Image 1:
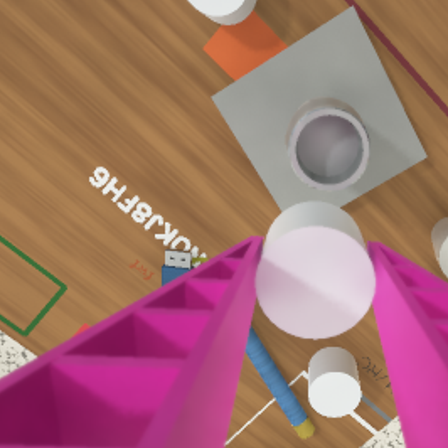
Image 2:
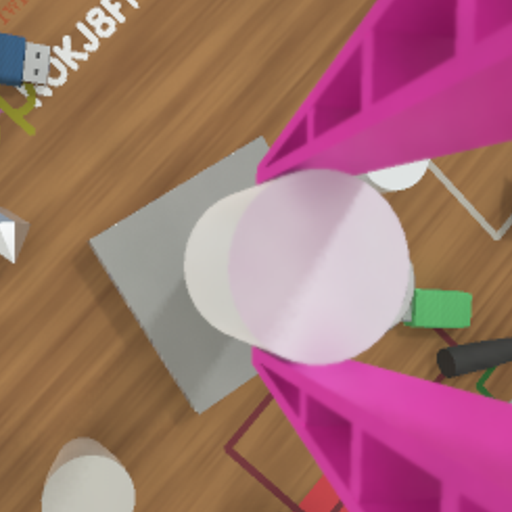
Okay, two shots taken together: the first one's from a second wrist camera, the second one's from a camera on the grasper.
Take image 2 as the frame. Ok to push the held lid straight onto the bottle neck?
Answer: No. Move the held lid 2.5 mm toward the bottom of the picture and 28.4 mm to the far side. Then push it straight on.

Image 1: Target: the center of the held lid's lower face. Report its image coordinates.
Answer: (314, 249)

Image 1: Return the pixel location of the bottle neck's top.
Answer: (329, 150)

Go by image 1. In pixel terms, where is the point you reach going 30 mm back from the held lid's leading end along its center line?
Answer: (315, 284)

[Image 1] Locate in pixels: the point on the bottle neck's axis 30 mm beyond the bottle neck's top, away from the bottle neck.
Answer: (334, 163)

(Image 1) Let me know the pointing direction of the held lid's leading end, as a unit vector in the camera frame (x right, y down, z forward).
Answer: [-0.03, -0.36, 0.93]

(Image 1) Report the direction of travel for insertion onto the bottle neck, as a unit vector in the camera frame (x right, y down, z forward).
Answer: [-0.02, -0.36, 0.93]

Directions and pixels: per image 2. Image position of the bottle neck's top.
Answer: (366, 282)

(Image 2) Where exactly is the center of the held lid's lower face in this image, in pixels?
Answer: (256, 265)

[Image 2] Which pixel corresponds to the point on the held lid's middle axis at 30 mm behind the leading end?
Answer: (321, 267)

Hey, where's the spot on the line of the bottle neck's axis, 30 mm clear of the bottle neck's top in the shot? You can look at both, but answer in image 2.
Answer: (451, 288)

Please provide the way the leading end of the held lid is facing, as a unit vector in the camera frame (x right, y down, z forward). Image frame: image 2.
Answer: [-0.24, -0.03, 0.97]

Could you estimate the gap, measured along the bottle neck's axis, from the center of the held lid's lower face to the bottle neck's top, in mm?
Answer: 8.0 mm

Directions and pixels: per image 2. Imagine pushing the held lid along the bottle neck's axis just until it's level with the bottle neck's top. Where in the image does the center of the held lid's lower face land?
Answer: (244, 265)

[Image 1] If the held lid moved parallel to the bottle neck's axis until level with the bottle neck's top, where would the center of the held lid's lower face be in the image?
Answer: (314, 242)

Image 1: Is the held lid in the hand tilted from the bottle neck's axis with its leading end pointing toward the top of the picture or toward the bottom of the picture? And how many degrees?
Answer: 0.0°
